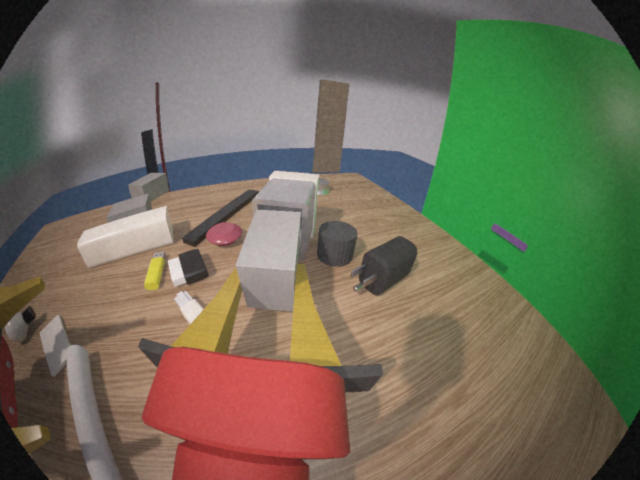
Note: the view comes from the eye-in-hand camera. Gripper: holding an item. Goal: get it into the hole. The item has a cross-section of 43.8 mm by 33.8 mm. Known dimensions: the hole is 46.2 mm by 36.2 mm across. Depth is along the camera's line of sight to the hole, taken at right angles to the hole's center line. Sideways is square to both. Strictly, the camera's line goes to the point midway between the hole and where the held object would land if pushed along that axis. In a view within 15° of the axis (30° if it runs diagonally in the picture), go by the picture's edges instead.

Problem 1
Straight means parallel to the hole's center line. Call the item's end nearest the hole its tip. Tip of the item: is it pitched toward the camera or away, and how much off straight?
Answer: Toward, 4°

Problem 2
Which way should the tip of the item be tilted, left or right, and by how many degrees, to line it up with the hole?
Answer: Right, 8 degrees

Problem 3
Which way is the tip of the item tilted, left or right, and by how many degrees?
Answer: Left, 8 degrees

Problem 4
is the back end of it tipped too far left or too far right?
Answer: right
